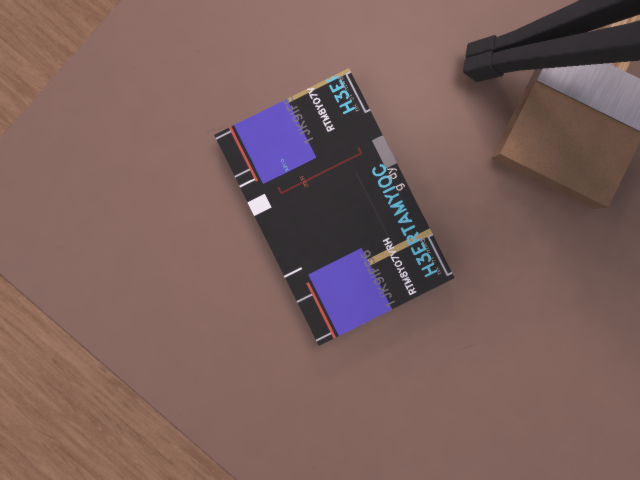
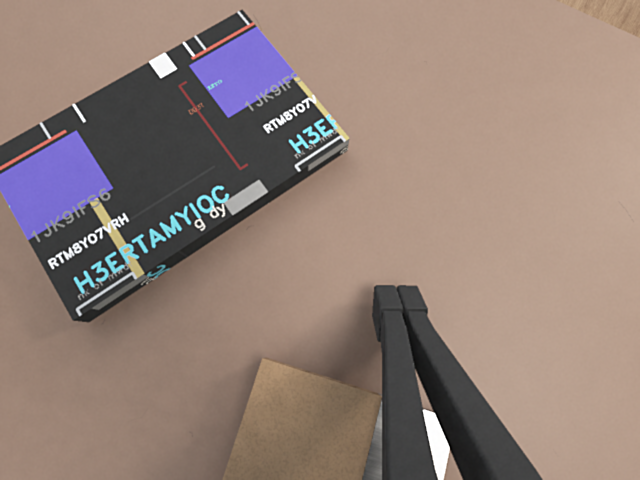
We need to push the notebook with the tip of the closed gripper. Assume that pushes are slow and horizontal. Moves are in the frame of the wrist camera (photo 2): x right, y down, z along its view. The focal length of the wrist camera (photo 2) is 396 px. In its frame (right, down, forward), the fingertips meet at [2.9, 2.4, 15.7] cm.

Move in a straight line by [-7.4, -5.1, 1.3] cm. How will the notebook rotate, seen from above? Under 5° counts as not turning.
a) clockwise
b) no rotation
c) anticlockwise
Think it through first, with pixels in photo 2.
The push goes from [394, 301] to [215, 178].
In photo 2, it goes mostly left.
The center of mass is at [171, 153].
The push's line passes through the center of mass.
Pushing left, through the center of mass, slides it with almost no turn.
Answer: b

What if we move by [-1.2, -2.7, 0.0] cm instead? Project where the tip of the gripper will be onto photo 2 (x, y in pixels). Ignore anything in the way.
[363, 233]
